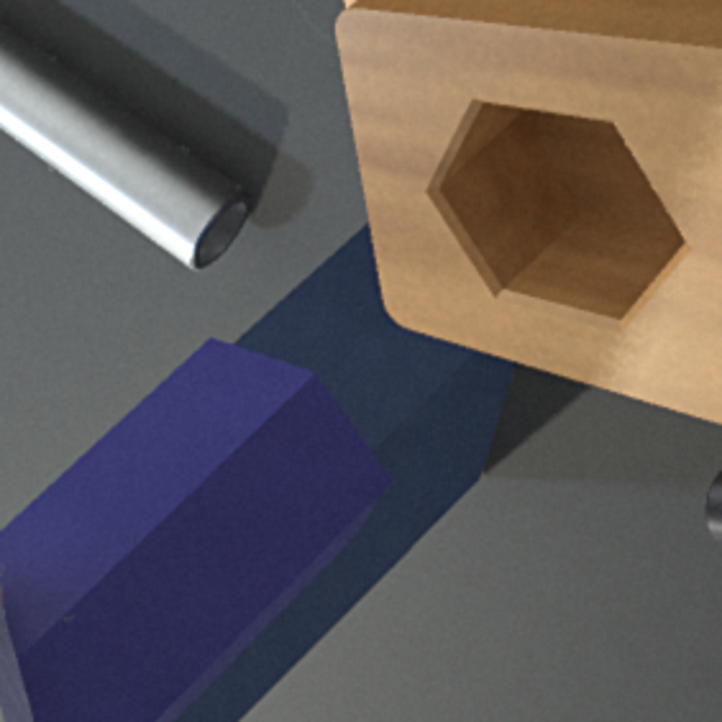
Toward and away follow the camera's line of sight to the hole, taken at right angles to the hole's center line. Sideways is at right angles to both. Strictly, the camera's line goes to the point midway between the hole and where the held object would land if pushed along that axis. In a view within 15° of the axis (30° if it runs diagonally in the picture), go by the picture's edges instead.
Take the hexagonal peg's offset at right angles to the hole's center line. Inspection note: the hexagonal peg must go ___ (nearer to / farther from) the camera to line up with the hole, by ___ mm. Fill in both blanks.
Nearer to, 1.2 mm

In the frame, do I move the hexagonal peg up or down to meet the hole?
down
